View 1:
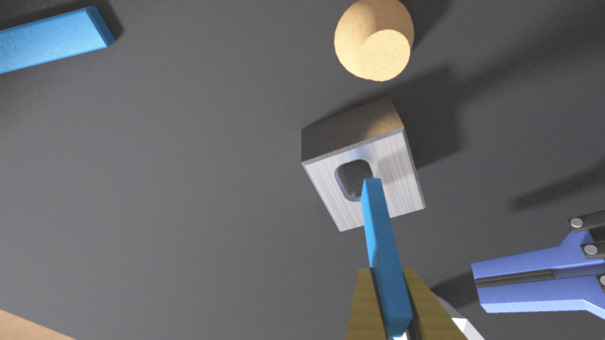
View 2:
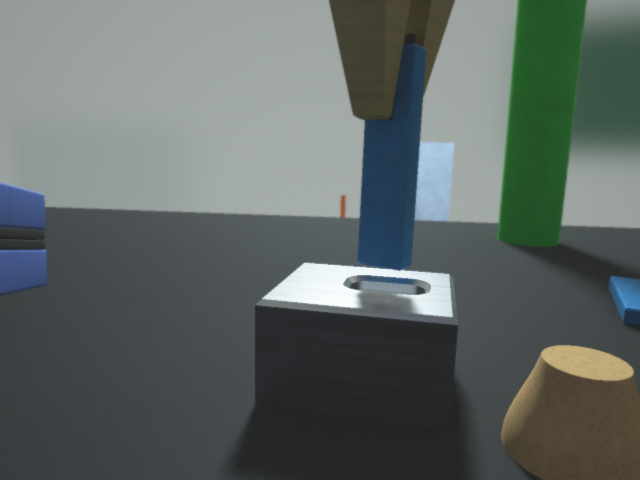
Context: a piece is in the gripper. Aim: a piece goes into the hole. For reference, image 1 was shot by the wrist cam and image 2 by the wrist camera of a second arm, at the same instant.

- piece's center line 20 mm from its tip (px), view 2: x=388, y=196
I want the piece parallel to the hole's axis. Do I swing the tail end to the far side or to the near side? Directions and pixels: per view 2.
near side
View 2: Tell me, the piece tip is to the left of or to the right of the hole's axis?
left
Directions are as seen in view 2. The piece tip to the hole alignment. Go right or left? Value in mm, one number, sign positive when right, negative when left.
+1.2
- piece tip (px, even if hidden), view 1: x=370, y=189
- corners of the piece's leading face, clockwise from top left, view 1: x=365, y=178, x=379, y=178, x=374, y=200, x=362, y=199
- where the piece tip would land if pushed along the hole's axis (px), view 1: x=367, y=179
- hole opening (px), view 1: x=358, y=181
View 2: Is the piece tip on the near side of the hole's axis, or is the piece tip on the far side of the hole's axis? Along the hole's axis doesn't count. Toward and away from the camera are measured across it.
near side
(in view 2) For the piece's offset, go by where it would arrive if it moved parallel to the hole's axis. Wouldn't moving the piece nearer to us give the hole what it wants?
No
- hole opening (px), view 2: x=386, y=284
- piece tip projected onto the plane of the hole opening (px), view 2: x=382, y=288
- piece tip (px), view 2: x=383, y=266
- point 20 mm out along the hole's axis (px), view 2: x=390, y=218
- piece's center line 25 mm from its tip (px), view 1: x=378, y=233
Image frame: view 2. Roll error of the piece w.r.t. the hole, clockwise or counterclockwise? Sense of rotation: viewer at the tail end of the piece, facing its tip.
clockwise
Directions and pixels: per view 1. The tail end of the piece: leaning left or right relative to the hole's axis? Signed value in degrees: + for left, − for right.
+2
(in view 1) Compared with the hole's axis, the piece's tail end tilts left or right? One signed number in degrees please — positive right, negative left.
-2
